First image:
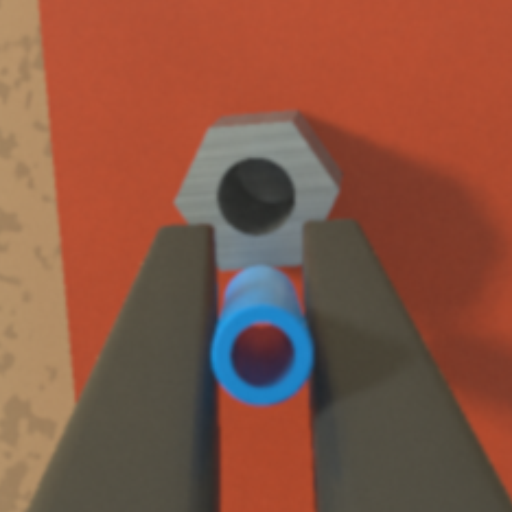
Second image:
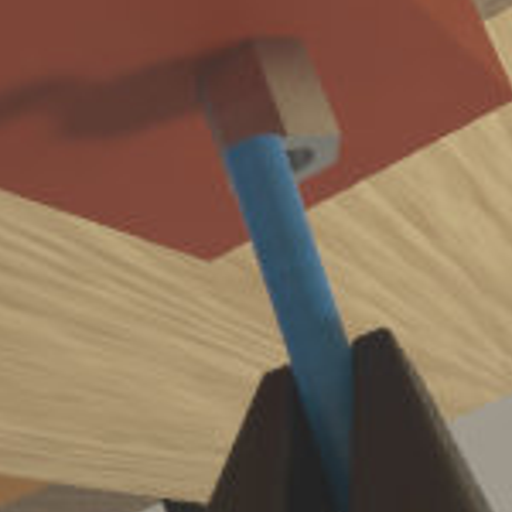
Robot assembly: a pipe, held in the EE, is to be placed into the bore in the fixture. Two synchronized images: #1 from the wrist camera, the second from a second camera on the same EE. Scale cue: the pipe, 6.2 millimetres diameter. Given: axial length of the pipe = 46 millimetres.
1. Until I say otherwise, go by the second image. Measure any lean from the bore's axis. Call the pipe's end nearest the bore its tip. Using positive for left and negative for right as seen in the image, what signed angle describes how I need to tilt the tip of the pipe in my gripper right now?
2.2°
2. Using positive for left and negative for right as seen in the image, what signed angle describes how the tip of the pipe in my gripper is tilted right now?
-2.2°
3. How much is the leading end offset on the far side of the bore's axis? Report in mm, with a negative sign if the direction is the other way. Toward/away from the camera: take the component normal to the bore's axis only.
-8.6
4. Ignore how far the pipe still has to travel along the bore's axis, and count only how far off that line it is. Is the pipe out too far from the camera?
No
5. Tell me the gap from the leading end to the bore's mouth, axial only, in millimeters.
0.5 mm
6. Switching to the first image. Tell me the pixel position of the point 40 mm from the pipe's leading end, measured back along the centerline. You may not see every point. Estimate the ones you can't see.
(262, 346)
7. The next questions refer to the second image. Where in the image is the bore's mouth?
(285, 164)
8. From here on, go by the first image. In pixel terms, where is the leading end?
(261, 302)
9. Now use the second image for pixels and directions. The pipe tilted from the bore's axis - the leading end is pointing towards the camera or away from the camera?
Towards
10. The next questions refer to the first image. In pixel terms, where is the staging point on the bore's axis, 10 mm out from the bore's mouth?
(247, 211)
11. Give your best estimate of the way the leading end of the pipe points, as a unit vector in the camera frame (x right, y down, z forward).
[0.01, 0.05, 1.00]
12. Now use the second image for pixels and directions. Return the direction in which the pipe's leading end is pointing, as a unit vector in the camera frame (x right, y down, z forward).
[-0.31, -0.92, 0.23]
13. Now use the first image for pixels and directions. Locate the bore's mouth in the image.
(256, 196)
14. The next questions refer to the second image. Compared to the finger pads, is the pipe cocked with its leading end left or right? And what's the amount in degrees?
0.0°
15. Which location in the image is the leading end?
(251, 147)
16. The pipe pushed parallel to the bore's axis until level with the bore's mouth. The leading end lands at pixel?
(250, 142)
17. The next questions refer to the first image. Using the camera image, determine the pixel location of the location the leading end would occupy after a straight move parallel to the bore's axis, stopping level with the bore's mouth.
(261, 301)
